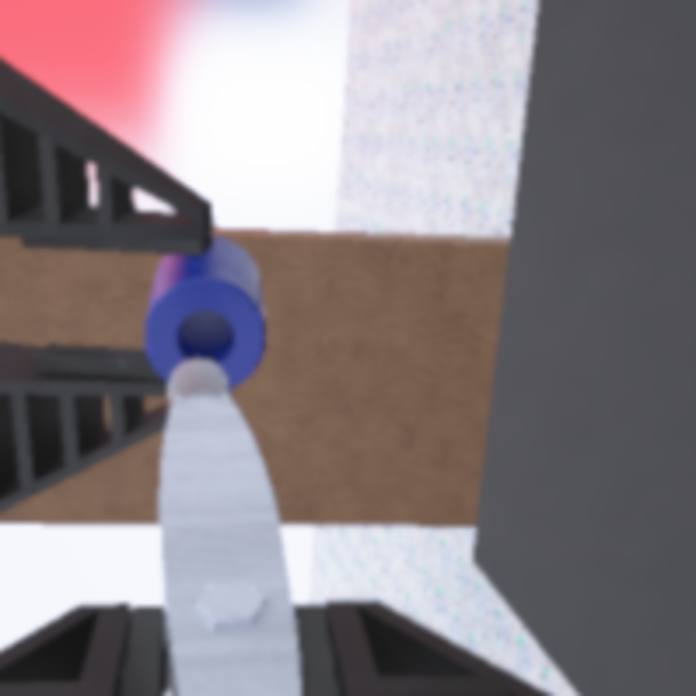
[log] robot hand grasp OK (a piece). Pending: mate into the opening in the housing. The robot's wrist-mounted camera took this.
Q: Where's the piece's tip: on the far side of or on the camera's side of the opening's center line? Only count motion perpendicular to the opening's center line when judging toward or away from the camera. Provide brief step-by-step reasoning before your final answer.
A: Tip at (198, 386), opening at (205, 338)
Gap along the axis ≈ 20.2 mm
Pushed straight in, it lands at (201, 329)
Its miss has a component of 8.2 px towards the camera
Scale that way ≈ 7.57 px/mm
Offset = 8.2 / 7.57 = 1.1 mm
=> camera's side

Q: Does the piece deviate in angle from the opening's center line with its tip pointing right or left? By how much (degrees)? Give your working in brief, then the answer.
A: Tip at (198, 386)
50 mm back along its center line: (231, 667)
If it were straight, that would be at (184, 652)
The difference has a component of 48.6 px right
At about 14.95 px/mm, that's 48.6 / 14.95 = 3.3 mm
Its back end leans asin(3.3 / 50) = 4° that way, so its tip points left
=> 4° left
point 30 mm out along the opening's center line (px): (201, 431)
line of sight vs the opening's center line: 18°
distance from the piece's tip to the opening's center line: 1.2 mm
